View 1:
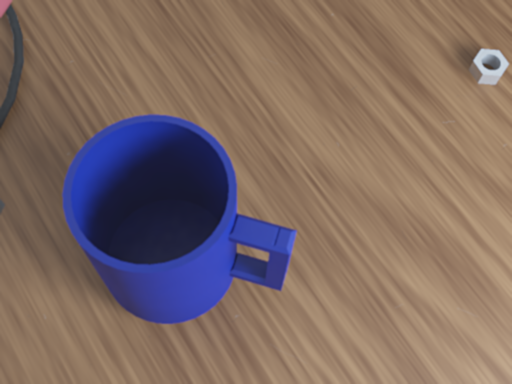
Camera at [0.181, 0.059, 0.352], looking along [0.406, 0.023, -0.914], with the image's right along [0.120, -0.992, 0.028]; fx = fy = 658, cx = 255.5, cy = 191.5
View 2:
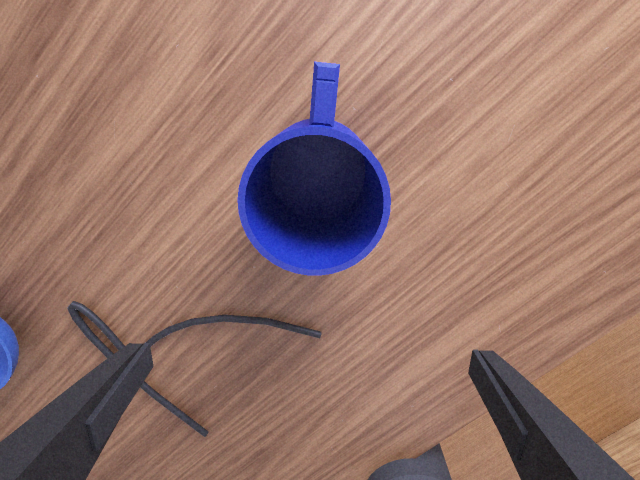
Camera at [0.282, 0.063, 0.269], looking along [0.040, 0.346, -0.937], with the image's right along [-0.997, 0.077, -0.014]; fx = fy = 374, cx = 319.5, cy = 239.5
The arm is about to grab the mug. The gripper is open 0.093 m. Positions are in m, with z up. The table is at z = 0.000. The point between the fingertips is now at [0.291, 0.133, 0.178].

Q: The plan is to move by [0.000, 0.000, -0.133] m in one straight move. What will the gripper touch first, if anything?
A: Nothing

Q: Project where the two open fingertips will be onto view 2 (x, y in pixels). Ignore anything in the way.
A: [244, 219] and [392, 222]

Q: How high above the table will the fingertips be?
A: 0.045 m

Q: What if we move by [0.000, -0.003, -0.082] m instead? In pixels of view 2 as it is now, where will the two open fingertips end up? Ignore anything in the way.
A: [222, 243] and [410, 247]

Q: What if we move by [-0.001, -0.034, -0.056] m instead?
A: [196, 195] and [427, 199]

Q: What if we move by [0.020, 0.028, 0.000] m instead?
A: [111, 429] and [401, 435]
